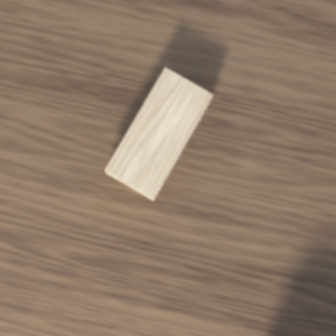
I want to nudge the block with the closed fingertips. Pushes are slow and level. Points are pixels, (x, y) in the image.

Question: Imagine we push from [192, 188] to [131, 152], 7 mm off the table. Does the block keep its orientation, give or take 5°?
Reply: No

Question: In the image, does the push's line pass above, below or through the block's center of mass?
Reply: Below it

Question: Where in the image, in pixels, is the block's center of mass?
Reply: [159, 134]

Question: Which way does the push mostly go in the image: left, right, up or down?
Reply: left
